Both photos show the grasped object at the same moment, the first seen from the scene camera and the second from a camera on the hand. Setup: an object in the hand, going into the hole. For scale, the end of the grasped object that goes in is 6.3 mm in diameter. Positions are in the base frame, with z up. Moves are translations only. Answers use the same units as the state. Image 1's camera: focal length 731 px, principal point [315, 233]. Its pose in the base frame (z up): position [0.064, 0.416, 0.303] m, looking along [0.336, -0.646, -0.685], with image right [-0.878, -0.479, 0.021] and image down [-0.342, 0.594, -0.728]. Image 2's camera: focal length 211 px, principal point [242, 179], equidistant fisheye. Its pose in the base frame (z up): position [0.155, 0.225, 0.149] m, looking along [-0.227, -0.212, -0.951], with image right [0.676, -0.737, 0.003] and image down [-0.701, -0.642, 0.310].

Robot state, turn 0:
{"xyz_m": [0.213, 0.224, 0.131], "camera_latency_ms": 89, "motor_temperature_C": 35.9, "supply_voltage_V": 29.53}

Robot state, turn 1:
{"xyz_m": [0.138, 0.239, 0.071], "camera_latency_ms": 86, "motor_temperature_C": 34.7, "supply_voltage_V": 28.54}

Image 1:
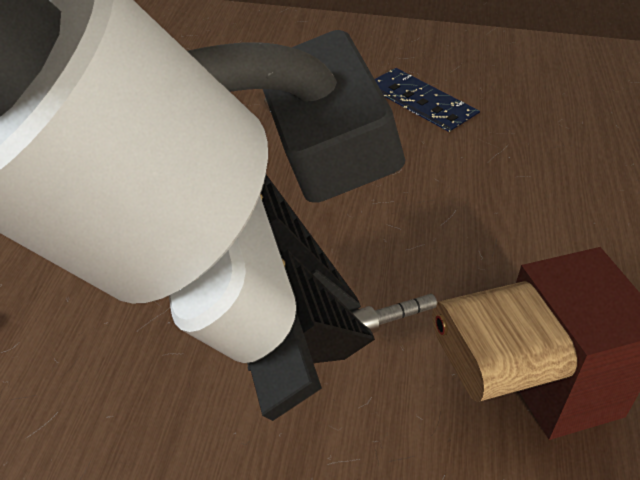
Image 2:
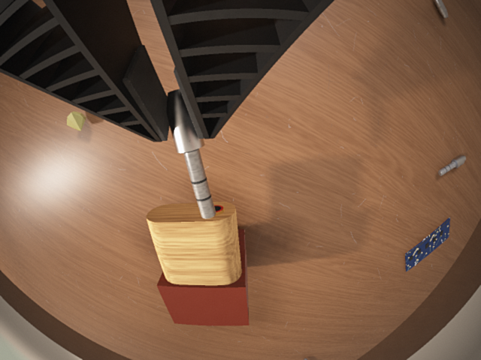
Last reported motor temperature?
34.7 C
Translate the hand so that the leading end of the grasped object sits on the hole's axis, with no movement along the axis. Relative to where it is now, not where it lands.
[0.000, 0.000, -0.018]
